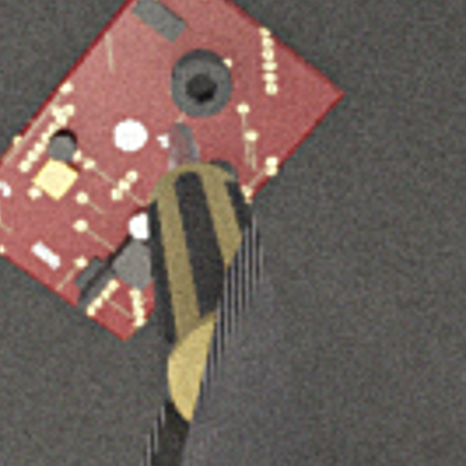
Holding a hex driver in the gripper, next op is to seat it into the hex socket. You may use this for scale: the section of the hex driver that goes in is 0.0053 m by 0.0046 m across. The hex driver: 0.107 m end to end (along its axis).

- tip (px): (178, 135)
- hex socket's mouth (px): (201, 89)
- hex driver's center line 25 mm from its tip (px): (187, 173)
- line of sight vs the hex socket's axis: 16.7°
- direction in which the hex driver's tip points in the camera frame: [-0.11, -0.39, 0.92]
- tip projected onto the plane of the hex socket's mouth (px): (178, 109)
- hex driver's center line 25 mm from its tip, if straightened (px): (178, 185)

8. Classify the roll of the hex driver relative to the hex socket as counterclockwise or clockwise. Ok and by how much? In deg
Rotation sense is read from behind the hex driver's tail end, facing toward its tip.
Can't tell exactly from this view: somewhere between 4.0° clockwise and 27.0° counterclockwise. A closer look or another angle would help.

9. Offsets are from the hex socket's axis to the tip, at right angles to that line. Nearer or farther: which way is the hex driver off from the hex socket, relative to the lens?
Farther

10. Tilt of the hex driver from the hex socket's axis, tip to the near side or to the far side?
far side

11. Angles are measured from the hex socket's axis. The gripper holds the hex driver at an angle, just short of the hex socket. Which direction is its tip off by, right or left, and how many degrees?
Left, 3.5 degrees
